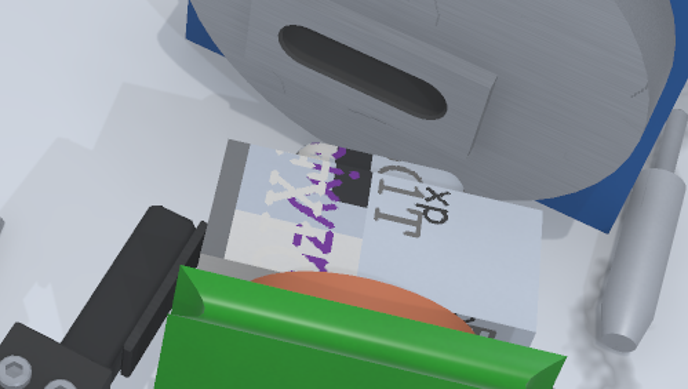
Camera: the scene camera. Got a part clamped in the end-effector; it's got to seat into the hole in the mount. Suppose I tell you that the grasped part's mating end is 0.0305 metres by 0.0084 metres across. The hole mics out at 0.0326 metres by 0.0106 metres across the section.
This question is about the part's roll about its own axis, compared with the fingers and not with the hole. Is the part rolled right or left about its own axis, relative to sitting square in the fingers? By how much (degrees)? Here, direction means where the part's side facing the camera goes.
0.9 degrees left
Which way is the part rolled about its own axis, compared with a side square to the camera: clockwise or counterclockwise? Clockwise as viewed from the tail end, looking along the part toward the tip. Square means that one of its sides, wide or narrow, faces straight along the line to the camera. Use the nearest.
clockwise
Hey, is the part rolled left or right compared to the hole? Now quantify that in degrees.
0.6 degrees right
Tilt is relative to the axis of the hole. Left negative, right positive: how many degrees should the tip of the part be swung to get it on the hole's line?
14.3°
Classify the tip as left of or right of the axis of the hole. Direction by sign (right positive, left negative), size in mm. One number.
11.5
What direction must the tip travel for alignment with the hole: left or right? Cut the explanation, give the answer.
left
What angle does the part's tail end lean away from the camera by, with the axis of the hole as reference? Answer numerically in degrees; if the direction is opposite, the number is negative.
-14.4
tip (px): (379,172)
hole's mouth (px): (361,72)
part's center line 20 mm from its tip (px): (366,258)
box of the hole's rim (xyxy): [281, 27, 444, 117]
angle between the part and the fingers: 16.9 degrees
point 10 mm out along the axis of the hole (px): (337,112)
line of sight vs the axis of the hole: 56.0 degrees
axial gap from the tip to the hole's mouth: 17.6 mm
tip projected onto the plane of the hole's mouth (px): (419,99)
